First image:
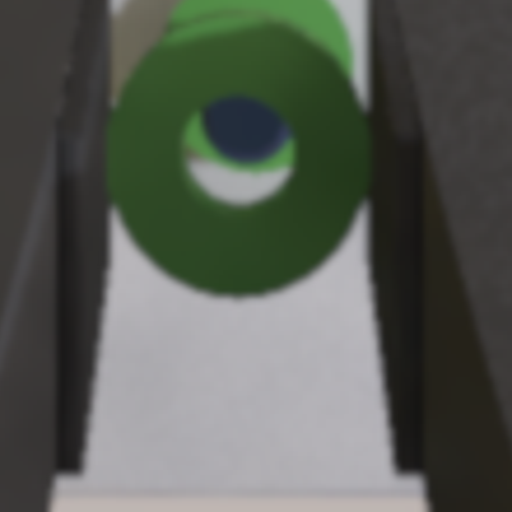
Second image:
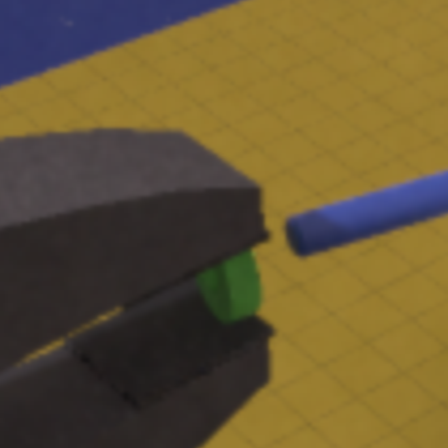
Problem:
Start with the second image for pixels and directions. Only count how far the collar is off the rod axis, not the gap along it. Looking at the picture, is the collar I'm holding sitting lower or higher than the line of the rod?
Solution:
lower
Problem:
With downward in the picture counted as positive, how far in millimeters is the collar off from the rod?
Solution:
+0.7 mm
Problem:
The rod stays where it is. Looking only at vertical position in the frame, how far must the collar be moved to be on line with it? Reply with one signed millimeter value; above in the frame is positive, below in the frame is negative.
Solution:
+0.7 mm
